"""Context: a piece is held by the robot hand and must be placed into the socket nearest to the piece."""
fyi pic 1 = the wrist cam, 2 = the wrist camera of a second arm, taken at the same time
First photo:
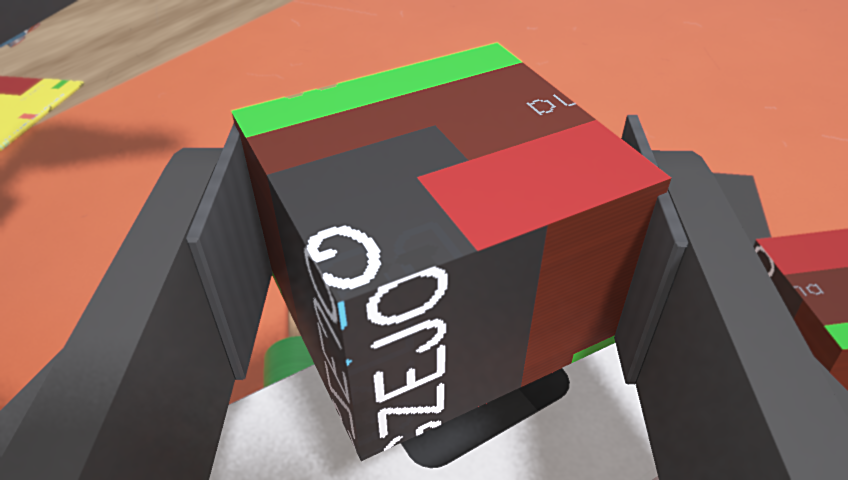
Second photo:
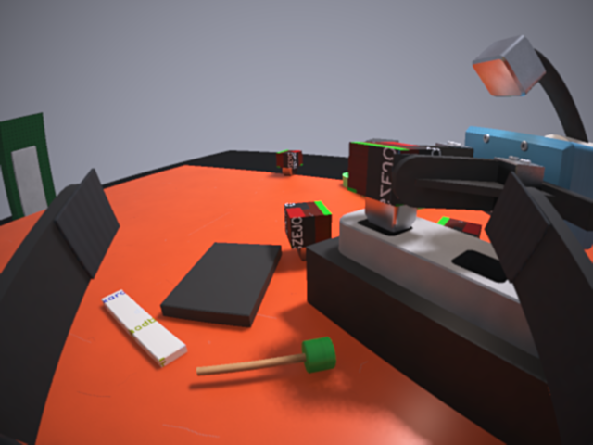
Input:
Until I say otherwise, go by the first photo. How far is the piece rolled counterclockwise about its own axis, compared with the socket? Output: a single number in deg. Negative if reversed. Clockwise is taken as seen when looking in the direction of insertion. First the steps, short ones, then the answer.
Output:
Across its bottom, its midline runs from [374, 401] to [490, 351]
Matched to the socket, that would run from [376, 405] to [488, 348]
So it's rolled about 4° clockwise
Answer: -4
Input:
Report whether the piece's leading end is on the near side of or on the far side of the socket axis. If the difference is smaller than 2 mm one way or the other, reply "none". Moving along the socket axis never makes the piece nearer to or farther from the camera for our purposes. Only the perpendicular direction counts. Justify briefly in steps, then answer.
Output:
The first photo: bottom at [434, 375], socket at [465, 379]
The second photo: bottom at [389, 224], socket at [384, 225]
Let g be the gap along the axis, d the offset away from the first photo's camera, and s the offset to the right in the first photo
s ≈ -4.2 mm
In the first photo it looks 0.5 mm out along the axis: 0.6 g + 0.8 d + 0.03 s = 0.5
In the second photo it looks 0.6 mm out along the axis: 0.93 g - 0.11 d + 0.34 s = 0.6
Solving: g = 2.1 mm, d = -0.8 mm
Answer: none
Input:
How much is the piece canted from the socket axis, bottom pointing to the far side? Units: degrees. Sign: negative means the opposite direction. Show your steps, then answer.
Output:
Bottom at [434, 375]
30 mm back along its center line: [435, 204]
If it were straight, that would be at [425, 197]
The difference has a component of 7.7 px to the near side
At about 5.86 px/mm, that's 7.7 / 5.86 = 1.3 mm
Its tail end leans asin(1.3 / 30) = 2° that way, so its bottom points to the far side
Answer: 2
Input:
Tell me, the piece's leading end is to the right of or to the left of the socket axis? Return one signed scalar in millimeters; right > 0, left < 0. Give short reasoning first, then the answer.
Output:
Bottom at [434, 375], socket at [465, 379]
Gap along the axis ≈ 2.1 mm
Pushed straight in, it lands at [434, 384]
Its miss has a component of 30.5 px left
Scale that way ≈ 7.31 px/mm
Offset = 30.5 / 7.31 = 4.2 mm
Answer: -4.2
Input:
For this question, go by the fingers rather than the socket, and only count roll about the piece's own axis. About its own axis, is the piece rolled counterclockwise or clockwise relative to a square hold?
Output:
Counterclockwise
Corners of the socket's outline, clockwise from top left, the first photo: [354, 372], [498, 302], [580, 387], [423, 478]
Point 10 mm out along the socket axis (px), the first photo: [465, 331]
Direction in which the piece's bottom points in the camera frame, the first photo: [0.01, 0.73, 0.69]
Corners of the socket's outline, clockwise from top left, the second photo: [354, 222], [379, 214], [415, 227], [391, 237]
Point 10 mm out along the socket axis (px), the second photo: [386, 205]
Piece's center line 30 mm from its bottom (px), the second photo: [394, 161]
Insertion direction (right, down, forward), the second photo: [0.03, 0.93, 0.36]
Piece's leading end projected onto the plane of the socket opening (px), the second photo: [388, 228]
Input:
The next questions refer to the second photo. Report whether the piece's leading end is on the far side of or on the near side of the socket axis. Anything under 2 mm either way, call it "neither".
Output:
Near side
